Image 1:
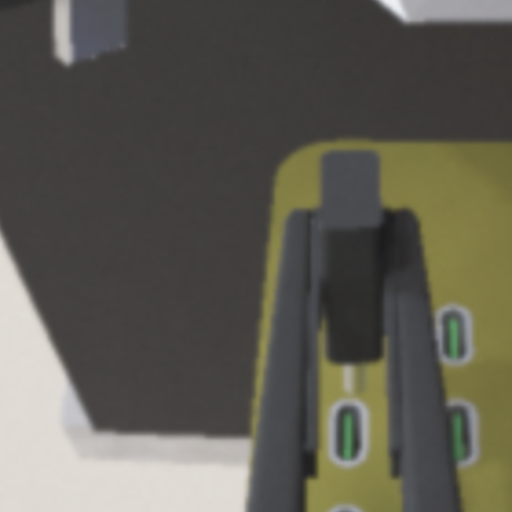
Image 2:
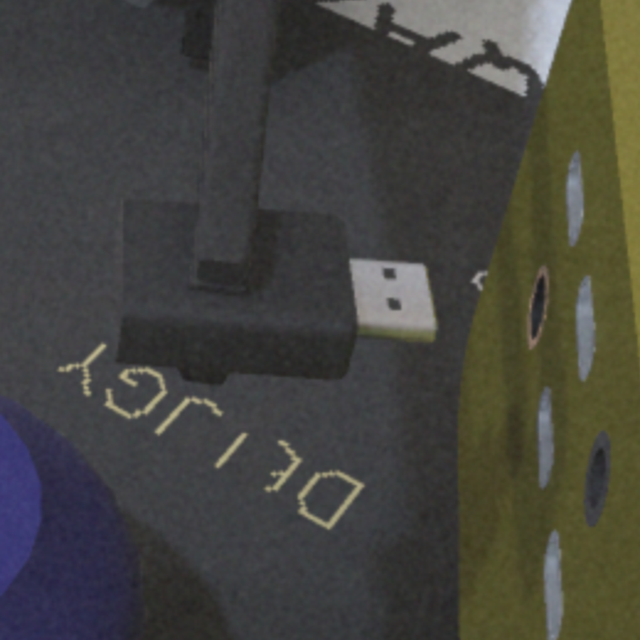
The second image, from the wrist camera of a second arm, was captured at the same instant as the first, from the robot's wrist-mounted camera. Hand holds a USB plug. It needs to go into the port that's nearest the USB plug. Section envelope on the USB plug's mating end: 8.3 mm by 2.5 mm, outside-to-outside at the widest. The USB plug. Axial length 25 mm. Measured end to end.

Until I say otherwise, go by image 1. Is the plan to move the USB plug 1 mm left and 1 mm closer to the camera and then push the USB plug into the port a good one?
No. That move goes the wrong way. Swing the USB plug's back end 7.3° closer to the camera, pivoting on its tip. Shift the USB plug 1 mm left and 1 mm farther from the camera. Then slide it straight in.
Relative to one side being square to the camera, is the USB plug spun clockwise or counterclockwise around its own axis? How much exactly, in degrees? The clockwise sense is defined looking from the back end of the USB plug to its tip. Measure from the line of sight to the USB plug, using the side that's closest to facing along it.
Clockwise, 0.8°
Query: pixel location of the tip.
(355, 371)
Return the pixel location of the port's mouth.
(348, 432)
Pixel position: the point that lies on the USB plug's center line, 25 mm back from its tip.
(350, 189)
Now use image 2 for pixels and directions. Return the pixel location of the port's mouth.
(585, 327)
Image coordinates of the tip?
(428, 303)
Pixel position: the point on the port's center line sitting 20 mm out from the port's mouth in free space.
(338, 290)
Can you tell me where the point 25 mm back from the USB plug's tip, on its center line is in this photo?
(122, 279)
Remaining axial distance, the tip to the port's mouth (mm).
12 mm
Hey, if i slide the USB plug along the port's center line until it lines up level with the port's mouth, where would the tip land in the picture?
(581, 326)
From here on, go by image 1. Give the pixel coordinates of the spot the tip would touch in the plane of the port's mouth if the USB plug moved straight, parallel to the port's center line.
(356, 439)
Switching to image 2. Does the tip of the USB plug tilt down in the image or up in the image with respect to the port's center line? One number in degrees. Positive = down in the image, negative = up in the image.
-4.1
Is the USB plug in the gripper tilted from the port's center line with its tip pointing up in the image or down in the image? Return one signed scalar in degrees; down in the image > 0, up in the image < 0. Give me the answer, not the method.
-4.1
